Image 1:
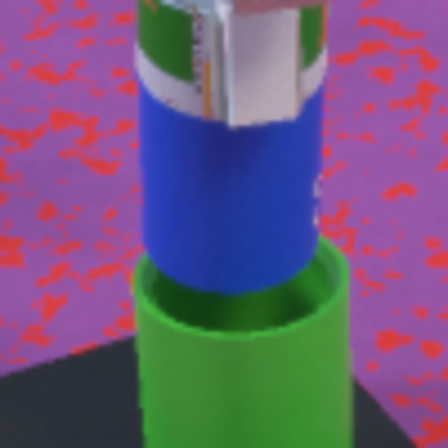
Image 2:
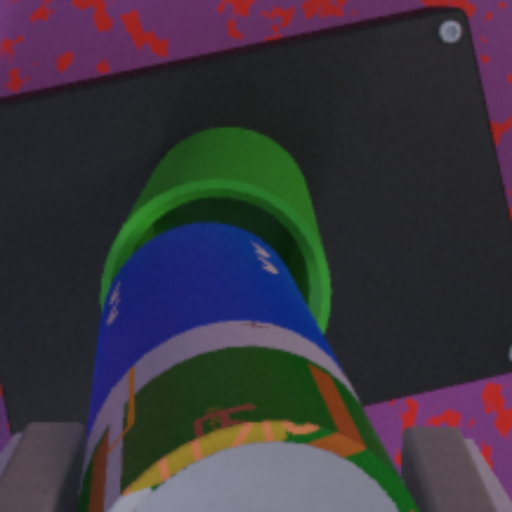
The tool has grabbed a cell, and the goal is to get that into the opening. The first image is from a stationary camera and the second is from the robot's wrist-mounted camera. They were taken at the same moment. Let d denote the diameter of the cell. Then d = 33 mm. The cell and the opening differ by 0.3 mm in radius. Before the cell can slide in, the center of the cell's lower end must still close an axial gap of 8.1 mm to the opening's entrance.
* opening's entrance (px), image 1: (240, 276)
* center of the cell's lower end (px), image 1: (230, 234)
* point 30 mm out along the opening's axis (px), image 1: (234, 136)
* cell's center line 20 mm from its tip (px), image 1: (230, 150)
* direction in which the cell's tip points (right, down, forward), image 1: [-0.03, 0.67, 0.74]
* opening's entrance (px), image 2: (216, 295)
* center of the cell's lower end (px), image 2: (201, 322)
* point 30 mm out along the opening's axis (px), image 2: (204, 383)
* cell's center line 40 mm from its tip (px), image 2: (230, 469)
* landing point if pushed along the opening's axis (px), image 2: (205, 302)
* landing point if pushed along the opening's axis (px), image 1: (232, 271)

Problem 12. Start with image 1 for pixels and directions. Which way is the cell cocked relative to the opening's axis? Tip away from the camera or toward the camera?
away

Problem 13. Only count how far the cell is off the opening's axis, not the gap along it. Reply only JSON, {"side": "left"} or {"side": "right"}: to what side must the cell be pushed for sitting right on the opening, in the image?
{"side": "right"}

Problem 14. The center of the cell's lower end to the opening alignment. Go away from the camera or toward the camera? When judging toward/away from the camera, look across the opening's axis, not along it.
toward

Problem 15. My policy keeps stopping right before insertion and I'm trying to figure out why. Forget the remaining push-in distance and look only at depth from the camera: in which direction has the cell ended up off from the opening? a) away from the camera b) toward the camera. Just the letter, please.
a

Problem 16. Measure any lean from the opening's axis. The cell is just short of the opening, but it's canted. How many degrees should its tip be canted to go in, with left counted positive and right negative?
-3°

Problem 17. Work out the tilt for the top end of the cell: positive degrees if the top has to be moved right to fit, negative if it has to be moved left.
-3°

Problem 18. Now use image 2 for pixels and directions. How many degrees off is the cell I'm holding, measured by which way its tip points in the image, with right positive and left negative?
-9°

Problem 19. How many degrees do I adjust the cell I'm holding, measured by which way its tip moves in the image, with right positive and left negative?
9°
